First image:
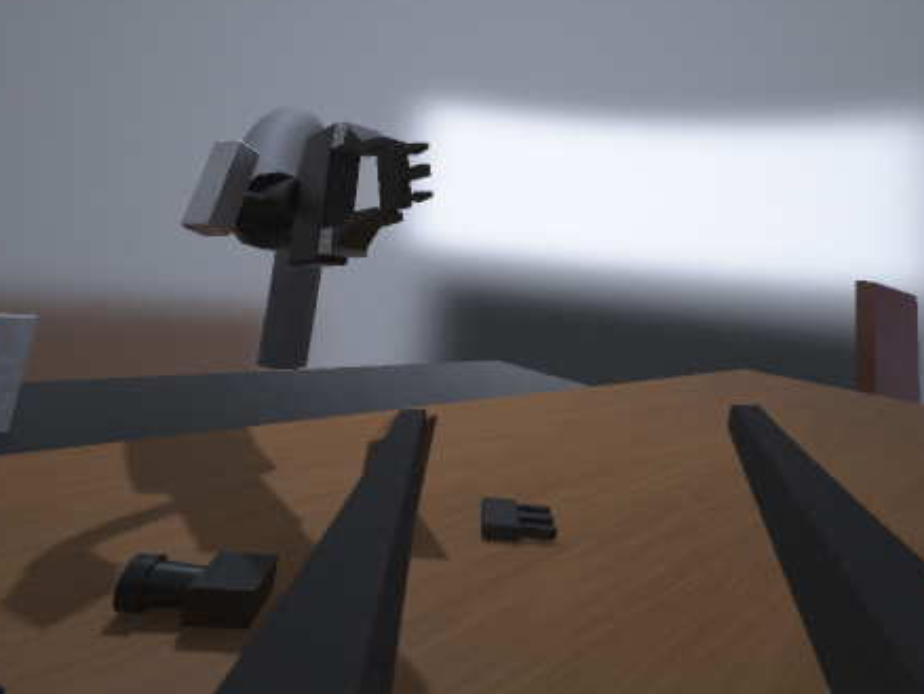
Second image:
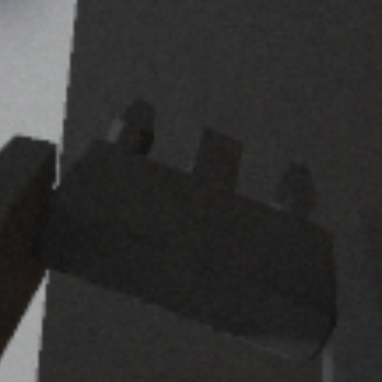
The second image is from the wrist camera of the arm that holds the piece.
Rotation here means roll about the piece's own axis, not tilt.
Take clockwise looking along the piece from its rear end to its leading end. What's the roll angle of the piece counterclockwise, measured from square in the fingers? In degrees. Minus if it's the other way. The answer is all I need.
-11
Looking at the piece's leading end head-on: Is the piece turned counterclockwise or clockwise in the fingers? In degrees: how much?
Counterclockwise, 11 degrees
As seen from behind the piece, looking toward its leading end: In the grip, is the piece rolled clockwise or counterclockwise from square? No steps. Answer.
Clockwise
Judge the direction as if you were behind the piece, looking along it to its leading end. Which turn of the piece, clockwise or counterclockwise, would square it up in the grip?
Counterclockwise
